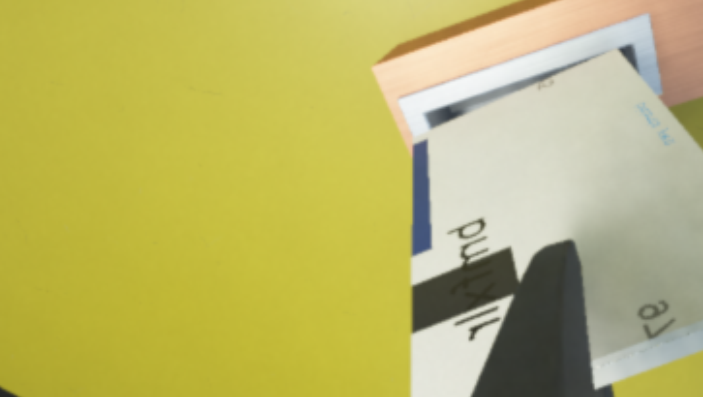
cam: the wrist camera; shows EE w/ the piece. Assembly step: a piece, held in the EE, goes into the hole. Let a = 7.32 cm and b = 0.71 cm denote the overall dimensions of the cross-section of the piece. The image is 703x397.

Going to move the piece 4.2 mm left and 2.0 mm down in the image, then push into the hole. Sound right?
No. That move goes the wrong way. Tilt the piece's rear end 10 deg left and 6 deg up in the image, pivoting on its leading end. Twist it 3 deg clockwise, as seen from its rear end. Move the piece 4.2 mm right and 2.0 mm down in the image. Then push it straight in.
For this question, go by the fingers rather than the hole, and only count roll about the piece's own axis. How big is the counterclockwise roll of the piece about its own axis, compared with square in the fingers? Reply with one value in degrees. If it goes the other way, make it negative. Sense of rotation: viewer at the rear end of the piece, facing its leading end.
4
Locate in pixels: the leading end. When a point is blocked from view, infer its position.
(515, 102)
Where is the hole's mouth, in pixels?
(529, 97)
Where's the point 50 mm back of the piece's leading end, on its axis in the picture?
(539, 171)
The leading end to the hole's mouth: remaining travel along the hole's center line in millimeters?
Hard to tell when looking along the axis: roughly 0 to 19 mm. A side view would help.
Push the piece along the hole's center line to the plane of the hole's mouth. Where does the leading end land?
(517, 91)
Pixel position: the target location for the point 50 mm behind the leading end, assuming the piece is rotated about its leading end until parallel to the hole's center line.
(507, 152)
